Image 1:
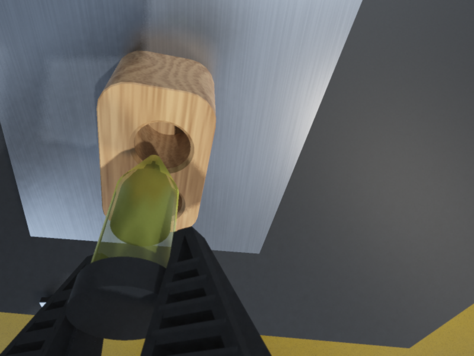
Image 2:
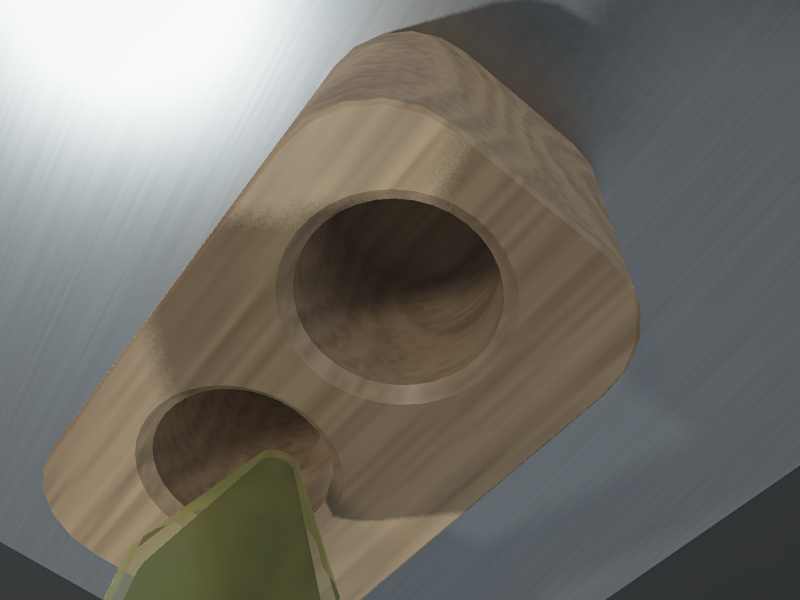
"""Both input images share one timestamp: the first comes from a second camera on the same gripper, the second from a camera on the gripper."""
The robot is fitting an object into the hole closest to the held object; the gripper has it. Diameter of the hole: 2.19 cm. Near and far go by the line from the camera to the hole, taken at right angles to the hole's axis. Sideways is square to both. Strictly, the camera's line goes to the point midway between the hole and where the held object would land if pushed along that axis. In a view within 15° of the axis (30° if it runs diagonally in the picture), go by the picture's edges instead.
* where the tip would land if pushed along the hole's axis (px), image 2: (279, 459)
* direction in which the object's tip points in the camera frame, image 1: [-0.08, -0.63, 0.77]
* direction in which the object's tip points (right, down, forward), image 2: [0.09, -0.48, 0.87]
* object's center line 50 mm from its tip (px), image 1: (132, 267)
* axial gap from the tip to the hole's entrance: 1 mm
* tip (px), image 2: (276, 468)
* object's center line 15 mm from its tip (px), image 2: (241, 569)

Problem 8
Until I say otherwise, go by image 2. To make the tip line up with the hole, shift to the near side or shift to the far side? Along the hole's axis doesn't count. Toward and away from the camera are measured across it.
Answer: far side

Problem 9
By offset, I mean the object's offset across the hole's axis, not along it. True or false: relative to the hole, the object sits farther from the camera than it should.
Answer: False
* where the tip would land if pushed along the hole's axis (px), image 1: (154, 158)
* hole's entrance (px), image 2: (239, 472)
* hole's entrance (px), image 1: (162, 148)
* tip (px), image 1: (154, 160)
